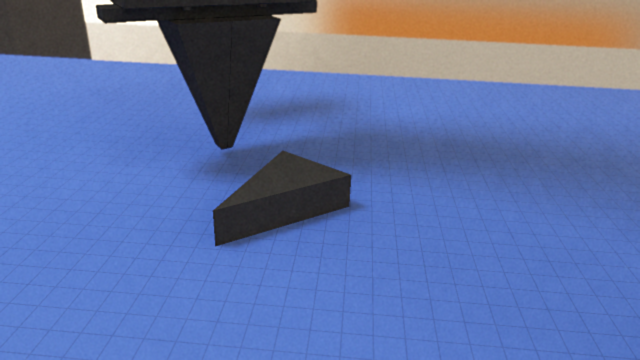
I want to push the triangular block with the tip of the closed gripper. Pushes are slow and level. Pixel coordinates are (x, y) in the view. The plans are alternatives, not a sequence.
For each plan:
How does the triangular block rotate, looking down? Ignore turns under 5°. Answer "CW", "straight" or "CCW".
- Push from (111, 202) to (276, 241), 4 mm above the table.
CCW
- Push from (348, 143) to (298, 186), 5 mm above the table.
straight
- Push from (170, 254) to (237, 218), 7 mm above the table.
straight
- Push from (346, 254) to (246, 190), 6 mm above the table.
CW
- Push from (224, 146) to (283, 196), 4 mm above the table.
CW
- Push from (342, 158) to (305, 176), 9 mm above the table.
straight
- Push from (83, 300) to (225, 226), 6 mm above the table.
straight
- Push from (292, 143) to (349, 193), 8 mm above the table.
CW
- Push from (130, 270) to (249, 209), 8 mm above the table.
straight
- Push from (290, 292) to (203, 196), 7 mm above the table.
CW
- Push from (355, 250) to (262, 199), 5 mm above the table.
CW
